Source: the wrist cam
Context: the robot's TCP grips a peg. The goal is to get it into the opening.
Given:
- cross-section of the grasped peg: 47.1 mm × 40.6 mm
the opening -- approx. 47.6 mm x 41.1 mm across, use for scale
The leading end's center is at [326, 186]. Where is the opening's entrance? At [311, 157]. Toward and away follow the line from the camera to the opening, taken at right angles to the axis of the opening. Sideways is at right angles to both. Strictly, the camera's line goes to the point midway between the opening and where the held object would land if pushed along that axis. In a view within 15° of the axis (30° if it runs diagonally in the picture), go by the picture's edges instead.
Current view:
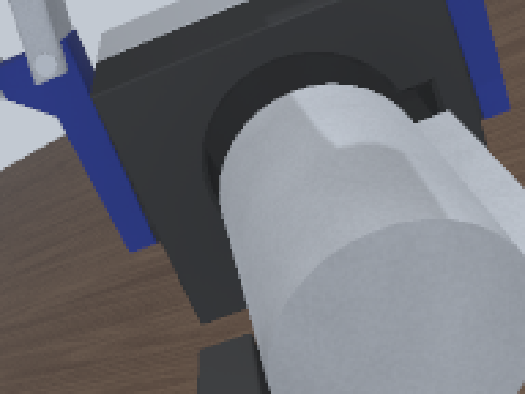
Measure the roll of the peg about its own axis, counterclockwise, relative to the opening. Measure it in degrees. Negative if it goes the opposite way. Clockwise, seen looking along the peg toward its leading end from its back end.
0
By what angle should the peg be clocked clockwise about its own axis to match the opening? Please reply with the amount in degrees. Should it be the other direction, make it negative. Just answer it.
0
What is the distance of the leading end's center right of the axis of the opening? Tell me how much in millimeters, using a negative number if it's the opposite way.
+1
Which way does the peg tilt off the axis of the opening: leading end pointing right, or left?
left
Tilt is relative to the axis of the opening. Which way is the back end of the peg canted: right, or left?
It's canted right.
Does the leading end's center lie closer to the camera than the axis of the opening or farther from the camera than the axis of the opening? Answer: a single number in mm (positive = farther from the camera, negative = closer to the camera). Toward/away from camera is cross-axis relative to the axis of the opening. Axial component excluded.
+3
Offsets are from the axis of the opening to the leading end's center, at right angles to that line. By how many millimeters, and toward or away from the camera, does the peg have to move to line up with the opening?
3 mm toward the camera.
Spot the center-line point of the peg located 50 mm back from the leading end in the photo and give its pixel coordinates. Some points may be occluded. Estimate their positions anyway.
[403, 334]
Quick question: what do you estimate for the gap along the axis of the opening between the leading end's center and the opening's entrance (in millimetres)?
9 mm
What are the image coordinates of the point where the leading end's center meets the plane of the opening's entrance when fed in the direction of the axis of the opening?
[318, 167]
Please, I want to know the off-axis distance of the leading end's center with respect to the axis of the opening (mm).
3 mm
